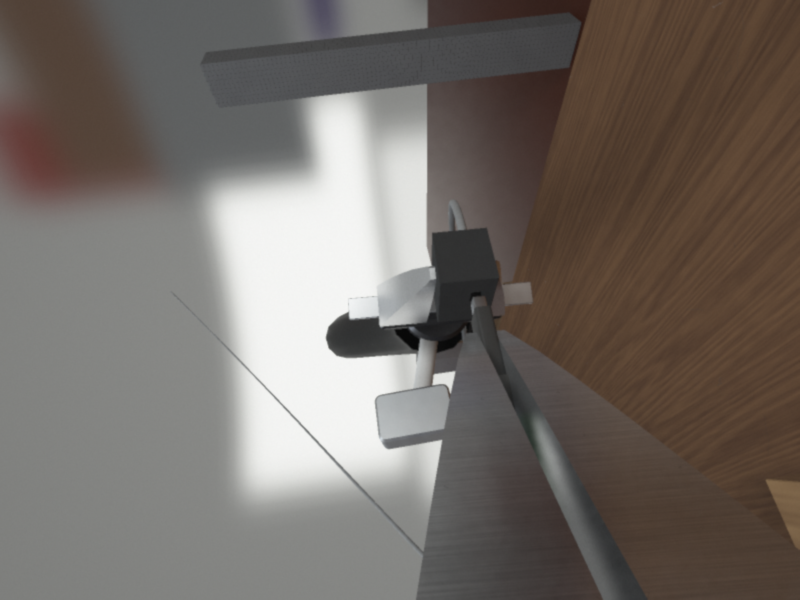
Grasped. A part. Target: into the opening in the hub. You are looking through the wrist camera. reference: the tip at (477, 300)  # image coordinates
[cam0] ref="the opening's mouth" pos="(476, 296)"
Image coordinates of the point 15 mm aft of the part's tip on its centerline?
(486, 343)
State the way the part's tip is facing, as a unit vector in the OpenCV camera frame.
[-0.07, -0.84, 0.53]
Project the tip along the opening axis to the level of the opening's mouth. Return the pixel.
(472, 276)
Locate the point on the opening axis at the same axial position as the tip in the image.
(481, 319)
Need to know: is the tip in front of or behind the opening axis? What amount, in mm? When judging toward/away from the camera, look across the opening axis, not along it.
In front, 13.4 mm
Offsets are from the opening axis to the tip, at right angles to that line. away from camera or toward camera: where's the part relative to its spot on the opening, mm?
toward camera, 13.4 mm
